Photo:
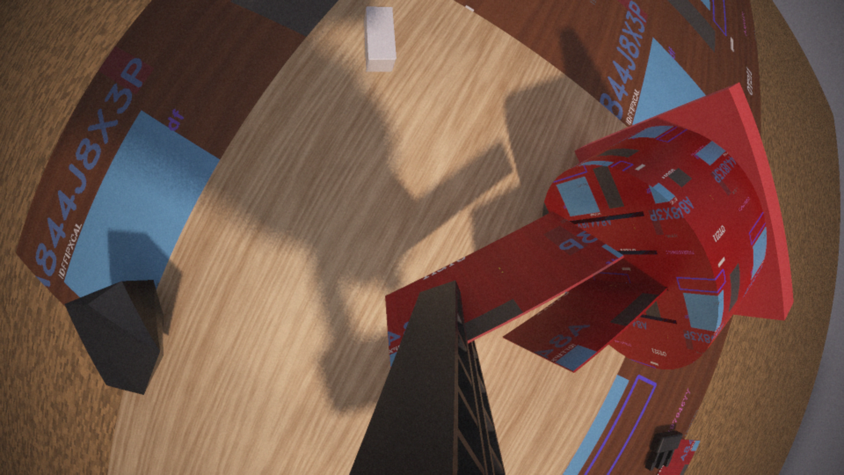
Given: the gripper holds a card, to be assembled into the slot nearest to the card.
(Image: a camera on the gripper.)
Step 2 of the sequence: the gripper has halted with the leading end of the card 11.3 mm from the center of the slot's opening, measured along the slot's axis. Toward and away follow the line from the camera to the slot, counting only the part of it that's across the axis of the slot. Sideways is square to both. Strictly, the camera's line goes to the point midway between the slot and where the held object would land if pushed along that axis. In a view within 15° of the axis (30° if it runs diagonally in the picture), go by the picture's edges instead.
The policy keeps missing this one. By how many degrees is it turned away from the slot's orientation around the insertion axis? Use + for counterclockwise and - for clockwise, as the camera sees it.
-17°
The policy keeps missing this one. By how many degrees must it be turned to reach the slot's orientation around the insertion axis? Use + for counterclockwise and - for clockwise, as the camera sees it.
17°
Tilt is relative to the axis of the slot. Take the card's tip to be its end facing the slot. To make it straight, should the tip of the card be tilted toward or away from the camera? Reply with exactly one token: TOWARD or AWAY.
AWAY
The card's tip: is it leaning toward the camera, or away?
toward
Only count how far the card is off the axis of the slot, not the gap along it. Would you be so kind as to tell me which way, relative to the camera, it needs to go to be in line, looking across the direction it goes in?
Away from the camera
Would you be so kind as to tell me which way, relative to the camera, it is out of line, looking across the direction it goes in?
Toward the camera
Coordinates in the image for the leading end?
(583, 230)
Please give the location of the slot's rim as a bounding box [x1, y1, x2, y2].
[559, 211, 643, 225]
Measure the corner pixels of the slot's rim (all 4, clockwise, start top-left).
(559, 222), (641, 211), (643, 216), (561, 225)
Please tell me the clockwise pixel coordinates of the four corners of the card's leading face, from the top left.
(554, 211), (621, 253), (621, 255), (555, 213)
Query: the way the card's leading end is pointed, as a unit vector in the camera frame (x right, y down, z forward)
[0.89, -0.45, -0.01]
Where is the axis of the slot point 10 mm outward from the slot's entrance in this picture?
(580, 230)
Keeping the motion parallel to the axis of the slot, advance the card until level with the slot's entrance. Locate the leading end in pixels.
(601, 218)
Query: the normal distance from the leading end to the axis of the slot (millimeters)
3.8 mm
